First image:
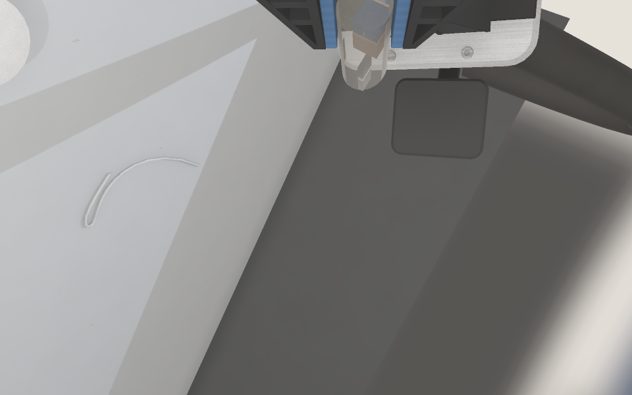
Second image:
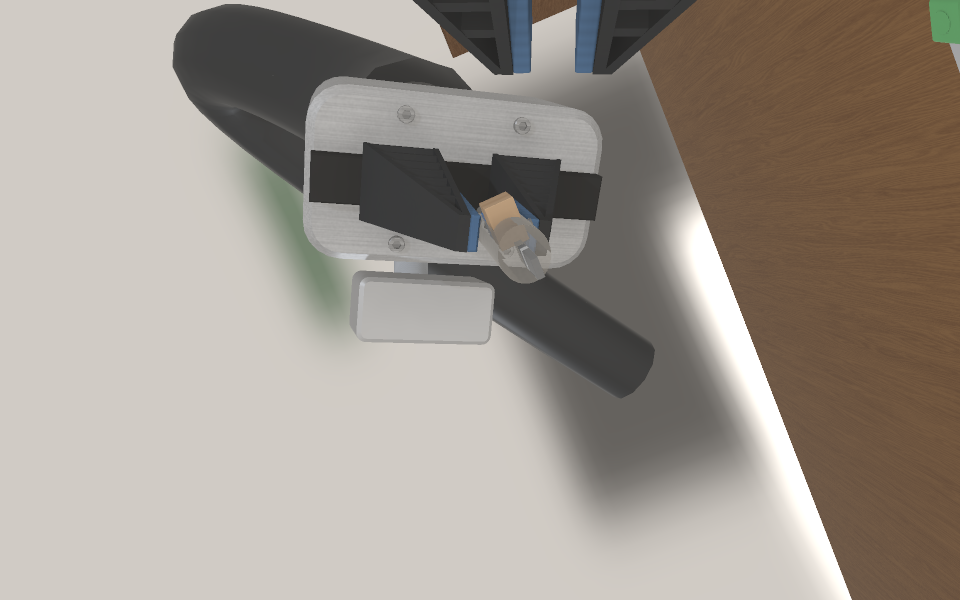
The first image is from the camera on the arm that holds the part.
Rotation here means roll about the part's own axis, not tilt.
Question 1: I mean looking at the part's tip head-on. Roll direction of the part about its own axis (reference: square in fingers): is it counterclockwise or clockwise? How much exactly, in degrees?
Counterclockwise, 28.6°
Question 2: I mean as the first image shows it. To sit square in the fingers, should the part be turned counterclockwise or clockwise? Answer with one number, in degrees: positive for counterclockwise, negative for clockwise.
28.6
